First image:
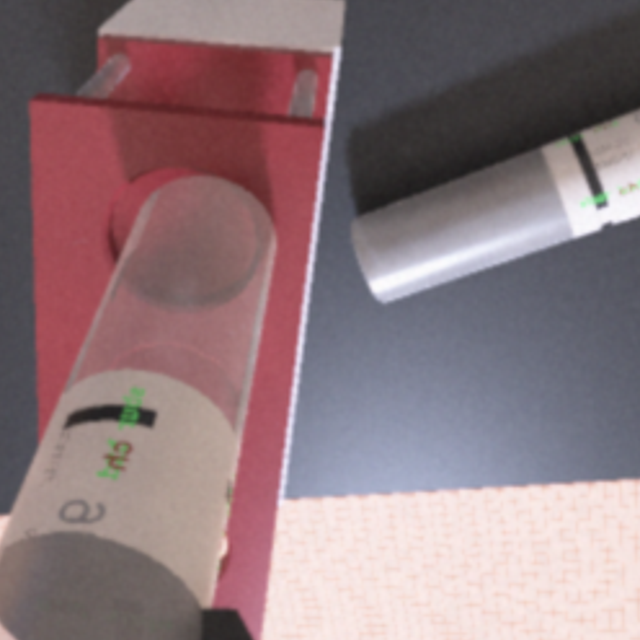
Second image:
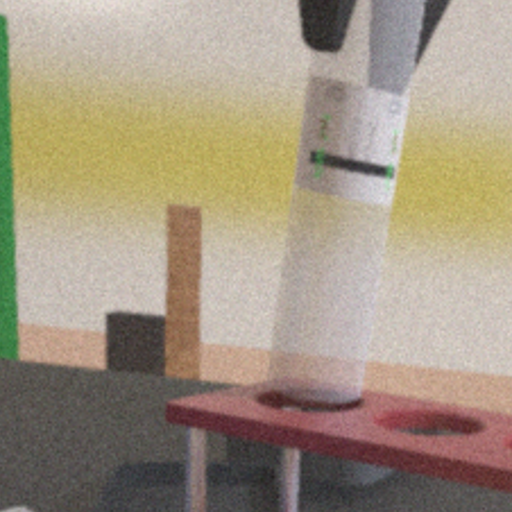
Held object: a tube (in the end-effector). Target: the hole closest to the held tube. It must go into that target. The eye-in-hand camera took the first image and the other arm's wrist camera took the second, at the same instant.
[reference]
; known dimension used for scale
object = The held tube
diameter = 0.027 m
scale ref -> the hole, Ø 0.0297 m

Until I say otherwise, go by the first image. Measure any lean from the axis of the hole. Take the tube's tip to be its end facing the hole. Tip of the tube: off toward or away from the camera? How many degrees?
Toward, 6.9°

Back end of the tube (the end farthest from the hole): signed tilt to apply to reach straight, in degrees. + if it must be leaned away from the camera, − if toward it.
-6.9°

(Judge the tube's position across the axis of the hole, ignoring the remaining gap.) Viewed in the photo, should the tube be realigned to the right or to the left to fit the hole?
Left

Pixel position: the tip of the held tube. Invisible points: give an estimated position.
(205, 236)

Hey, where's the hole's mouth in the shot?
(179, 242)

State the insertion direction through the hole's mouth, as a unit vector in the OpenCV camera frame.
[0.20, -0.46, 0.87]

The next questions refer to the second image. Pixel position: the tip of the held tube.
(313, 390)

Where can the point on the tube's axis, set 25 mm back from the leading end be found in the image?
(326, 307)

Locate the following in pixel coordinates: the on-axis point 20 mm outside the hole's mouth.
(312, 331)

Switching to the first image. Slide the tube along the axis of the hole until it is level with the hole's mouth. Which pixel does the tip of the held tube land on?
(207, 233)

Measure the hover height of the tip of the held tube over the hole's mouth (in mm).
1.7

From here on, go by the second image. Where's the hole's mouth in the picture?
(310, 400)

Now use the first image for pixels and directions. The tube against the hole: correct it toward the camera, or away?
away

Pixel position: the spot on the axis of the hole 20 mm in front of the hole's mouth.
(160, 288)

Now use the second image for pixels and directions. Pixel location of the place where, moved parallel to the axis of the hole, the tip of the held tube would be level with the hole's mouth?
(313, 396)

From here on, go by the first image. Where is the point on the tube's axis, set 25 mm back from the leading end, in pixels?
(183, 312)
